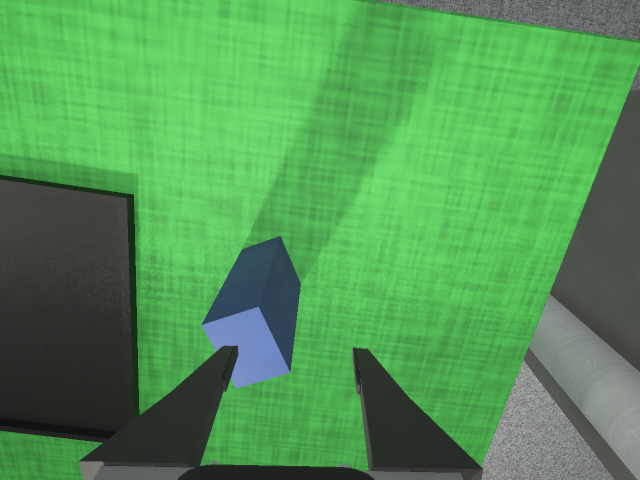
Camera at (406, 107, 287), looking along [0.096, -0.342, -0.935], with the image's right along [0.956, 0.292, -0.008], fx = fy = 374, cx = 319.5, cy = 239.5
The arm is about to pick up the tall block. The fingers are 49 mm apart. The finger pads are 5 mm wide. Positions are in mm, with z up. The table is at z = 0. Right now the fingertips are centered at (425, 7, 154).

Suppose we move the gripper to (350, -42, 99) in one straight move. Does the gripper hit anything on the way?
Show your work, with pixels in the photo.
Path of the gripper's tip: (295, 350) to (158, 326)
Height above the table: 154 mm to 99 mm
After 82 mm, a finger hits the tall block at (227, 334).
Answer: Yes.
